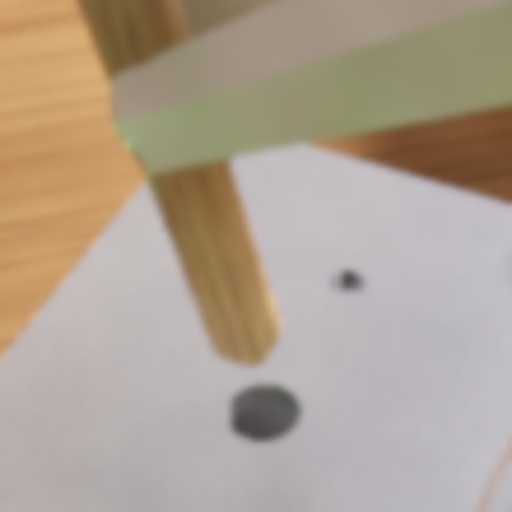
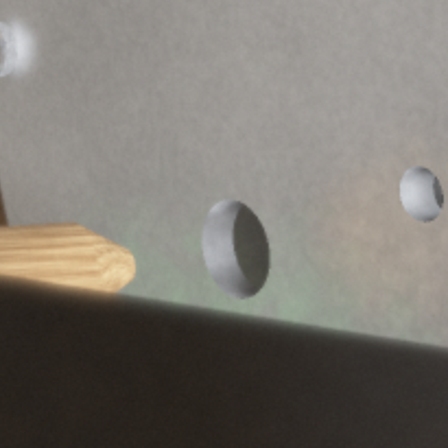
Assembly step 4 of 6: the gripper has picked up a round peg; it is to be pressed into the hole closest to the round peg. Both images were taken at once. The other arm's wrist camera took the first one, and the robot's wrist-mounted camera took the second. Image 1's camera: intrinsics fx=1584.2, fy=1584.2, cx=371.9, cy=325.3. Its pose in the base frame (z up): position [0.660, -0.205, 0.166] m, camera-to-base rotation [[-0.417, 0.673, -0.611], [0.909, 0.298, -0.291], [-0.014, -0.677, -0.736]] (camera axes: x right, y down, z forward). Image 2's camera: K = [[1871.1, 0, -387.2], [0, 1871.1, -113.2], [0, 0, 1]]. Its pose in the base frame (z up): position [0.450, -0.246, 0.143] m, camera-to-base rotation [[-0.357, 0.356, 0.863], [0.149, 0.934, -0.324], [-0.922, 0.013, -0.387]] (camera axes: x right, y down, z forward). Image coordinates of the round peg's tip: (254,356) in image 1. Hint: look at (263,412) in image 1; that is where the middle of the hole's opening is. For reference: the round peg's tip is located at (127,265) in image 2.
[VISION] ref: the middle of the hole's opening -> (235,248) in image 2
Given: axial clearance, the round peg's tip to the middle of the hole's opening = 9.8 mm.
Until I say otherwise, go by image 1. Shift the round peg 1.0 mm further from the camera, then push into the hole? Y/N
No. Swing the round peg's back end 8° to the right and 7° further from the camera, pivoting on its tip. Then make that move, and guide it straight in.
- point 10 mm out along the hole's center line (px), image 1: (257,347)
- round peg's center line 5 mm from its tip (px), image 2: (67,269)
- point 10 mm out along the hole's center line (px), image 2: (132,260)
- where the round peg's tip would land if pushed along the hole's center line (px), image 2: (227,253)
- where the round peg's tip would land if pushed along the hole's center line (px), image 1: (260,420)
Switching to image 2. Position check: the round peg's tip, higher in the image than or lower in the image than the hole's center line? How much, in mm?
0.3 mm lower
